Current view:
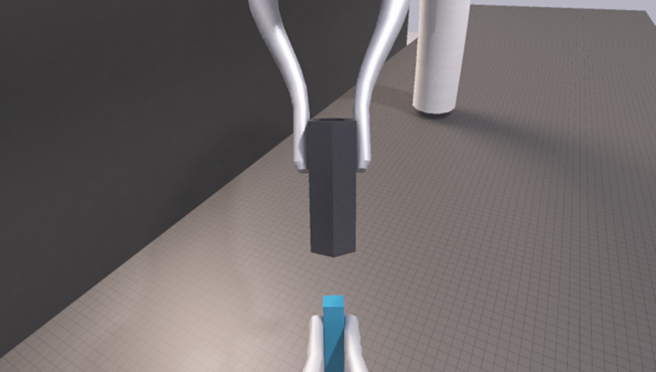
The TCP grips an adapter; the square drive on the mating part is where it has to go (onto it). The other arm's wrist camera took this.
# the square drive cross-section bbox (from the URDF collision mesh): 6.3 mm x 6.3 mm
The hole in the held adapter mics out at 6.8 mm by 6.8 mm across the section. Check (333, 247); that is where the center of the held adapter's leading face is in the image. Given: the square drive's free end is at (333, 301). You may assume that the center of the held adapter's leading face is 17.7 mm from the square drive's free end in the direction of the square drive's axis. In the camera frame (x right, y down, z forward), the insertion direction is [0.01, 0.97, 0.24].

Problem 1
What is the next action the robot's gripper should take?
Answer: It's lined up and straight, so slide it straight on.

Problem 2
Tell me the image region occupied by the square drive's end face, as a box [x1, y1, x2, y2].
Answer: [323, 295, 344, 307]

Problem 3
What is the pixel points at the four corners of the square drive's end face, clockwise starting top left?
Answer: (323, 295), (343, 295), (344, 306), (323, 307)

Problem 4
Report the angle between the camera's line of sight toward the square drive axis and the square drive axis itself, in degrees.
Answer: 58°

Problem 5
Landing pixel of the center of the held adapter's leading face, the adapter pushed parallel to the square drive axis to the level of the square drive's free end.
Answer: (333, 301)

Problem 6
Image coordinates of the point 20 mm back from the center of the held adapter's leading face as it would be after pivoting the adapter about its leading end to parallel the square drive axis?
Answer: (332, 180)

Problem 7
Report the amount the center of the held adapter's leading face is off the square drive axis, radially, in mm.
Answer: 0.0 mm
